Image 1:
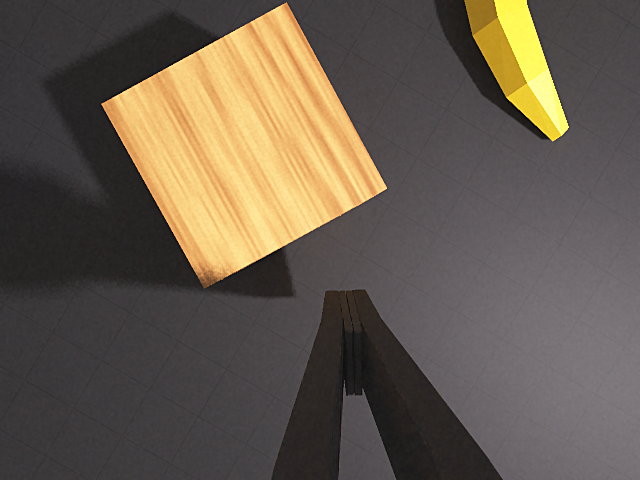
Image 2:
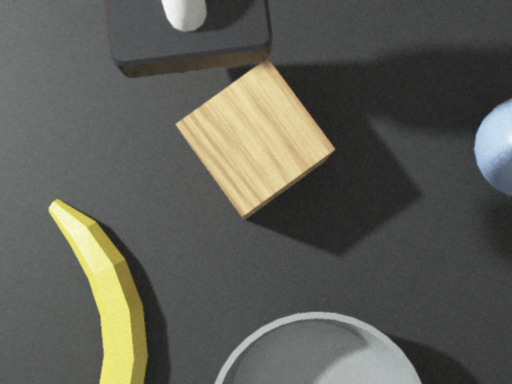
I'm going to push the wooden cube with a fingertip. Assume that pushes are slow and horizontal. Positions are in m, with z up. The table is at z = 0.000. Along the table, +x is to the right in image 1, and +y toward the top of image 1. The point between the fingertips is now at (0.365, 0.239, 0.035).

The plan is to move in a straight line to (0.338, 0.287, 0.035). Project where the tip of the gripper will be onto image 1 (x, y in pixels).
(273, 188)

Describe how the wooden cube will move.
It slides along with almost no turn.

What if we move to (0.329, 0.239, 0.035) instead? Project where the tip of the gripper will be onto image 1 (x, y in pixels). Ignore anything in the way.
(248, 318)

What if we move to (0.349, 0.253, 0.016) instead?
(303, 275)

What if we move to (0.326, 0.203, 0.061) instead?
(224, 453)

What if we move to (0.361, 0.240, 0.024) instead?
(333, 310)

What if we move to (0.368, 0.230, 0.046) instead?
(356, 349)

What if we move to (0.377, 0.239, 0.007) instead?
(368, 304)

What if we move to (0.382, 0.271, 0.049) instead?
(399, 230)
